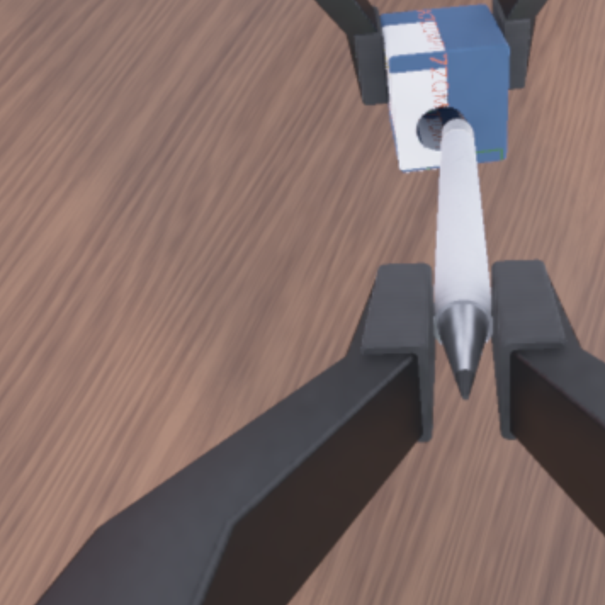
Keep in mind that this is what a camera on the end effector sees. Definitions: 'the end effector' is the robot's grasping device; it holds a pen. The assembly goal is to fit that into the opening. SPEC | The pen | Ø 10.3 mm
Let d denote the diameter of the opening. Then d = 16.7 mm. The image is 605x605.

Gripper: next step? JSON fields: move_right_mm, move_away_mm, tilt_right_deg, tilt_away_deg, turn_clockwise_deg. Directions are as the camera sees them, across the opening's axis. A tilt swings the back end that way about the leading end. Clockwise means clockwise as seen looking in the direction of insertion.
{"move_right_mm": -4.5, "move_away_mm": -2.4, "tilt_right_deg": 5, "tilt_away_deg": 19, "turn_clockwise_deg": 0}
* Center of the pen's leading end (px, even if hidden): (457, 134)
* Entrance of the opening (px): (441, 129)
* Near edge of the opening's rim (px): (434, 108)
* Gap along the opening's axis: 1.5 mm
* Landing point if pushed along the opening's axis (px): (456, 131)
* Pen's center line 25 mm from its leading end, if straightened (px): (472, 178)
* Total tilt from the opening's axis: 19°
